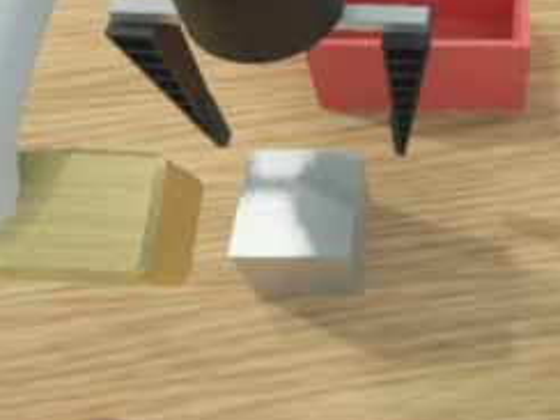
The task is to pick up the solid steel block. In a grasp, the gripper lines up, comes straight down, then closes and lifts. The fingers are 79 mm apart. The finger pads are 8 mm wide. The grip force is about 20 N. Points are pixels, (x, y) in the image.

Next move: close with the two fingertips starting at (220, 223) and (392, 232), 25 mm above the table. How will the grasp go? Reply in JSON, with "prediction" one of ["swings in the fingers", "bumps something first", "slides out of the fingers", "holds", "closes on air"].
{"prediction": "holds"}
